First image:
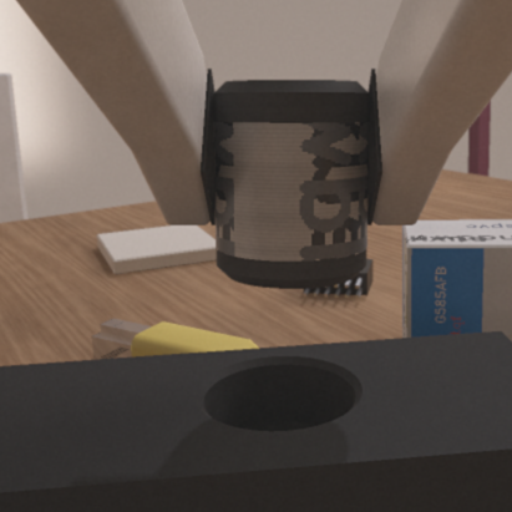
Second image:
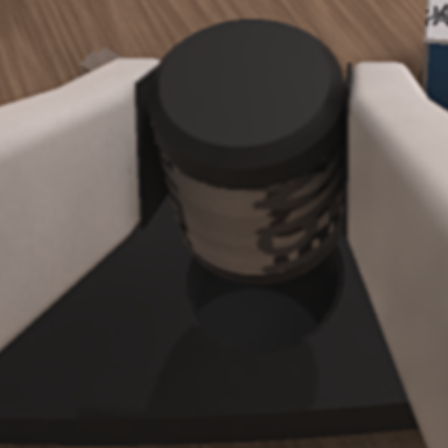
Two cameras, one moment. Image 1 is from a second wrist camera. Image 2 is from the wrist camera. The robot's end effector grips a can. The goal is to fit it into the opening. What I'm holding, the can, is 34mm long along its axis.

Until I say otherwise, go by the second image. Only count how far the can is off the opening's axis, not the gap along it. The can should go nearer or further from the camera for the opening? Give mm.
Further, 1.1 mm.

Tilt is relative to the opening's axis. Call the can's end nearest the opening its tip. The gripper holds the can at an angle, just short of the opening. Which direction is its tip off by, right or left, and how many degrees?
Left, 3 degrees

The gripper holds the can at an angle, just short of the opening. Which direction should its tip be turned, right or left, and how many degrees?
Right, 3 degrees

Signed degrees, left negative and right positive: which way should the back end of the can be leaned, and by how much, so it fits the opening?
-3°

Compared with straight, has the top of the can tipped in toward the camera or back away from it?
It has tipped 3 degrees back away from the camera.

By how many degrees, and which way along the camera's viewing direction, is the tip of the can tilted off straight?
3° toward the camera

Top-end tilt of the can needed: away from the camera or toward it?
The top end needs tilting 3° toward the camera.

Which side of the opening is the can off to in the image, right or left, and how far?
Right, 2.8 mm
